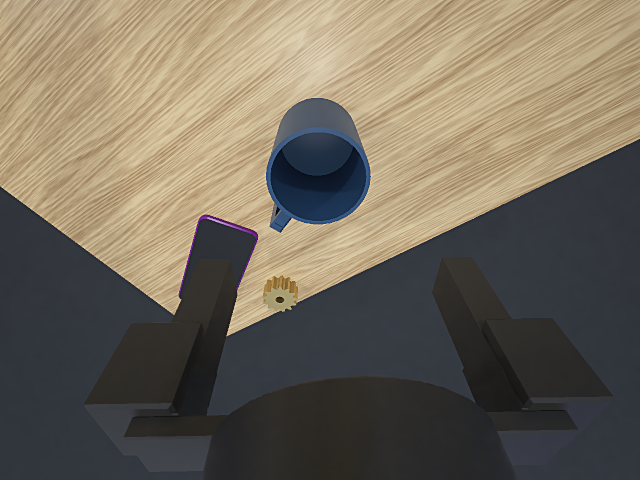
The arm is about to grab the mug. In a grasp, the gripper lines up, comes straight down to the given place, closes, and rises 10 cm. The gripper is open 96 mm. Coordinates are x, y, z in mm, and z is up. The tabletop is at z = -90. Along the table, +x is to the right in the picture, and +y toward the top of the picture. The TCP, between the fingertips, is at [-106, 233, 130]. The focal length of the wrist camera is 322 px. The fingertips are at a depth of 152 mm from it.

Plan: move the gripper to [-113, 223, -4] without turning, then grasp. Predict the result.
It's held firmly, and lifts cleanly.
